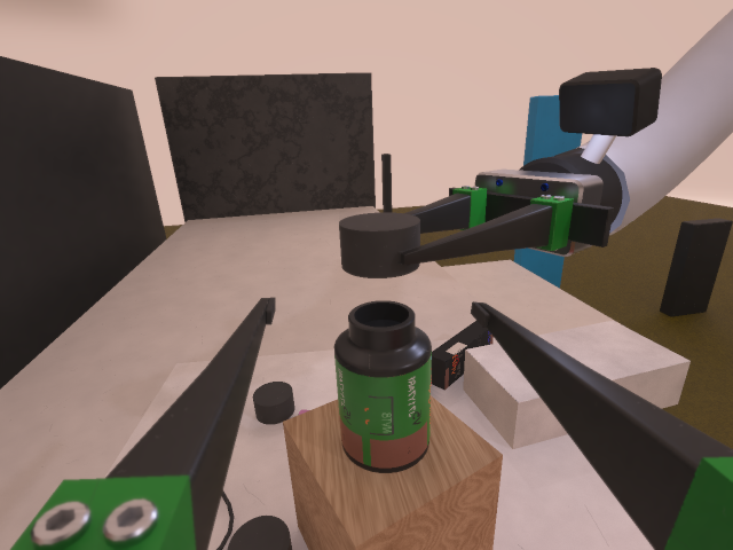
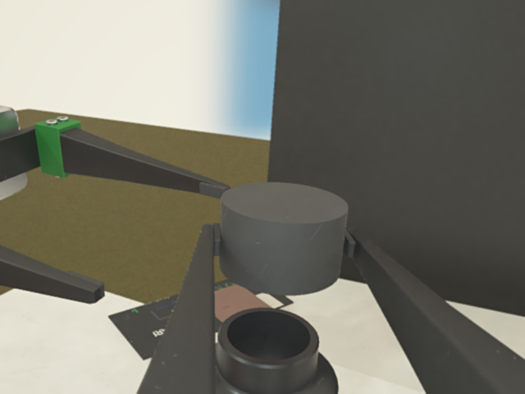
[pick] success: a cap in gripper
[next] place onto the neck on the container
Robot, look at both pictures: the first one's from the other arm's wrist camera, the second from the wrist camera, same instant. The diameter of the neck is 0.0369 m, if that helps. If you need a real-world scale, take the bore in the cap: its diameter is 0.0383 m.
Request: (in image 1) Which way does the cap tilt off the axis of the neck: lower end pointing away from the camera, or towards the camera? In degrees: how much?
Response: 0°

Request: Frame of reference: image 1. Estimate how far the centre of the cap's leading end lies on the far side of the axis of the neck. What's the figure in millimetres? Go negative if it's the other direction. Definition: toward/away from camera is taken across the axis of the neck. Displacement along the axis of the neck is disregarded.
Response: 2

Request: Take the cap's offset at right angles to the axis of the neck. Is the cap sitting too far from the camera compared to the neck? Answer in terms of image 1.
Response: Yes

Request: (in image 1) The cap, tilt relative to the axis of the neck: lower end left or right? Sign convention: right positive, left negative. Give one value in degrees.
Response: 0

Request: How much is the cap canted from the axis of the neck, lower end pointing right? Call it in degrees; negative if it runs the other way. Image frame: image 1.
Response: 0
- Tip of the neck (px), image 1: (381, 314)
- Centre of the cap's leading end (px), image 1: (380, 264)
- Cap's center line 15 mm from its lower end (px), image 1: (379, 237)
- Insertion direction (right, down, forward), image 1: [0.04, 0.93, 0.35]
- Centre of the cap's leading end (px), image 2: (279, 265)
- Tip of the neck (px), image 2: (268, 333)
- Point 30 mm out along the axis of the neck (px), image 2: (274, 258)
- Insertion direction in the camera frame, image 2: [-0.07, 0.95, 0.31]
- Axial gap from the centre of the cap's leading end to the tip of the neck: 28 mm
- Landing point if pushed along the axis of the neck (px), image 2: (273, 336)
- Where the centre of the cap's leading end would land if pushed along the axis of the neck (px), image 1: (382, 312)
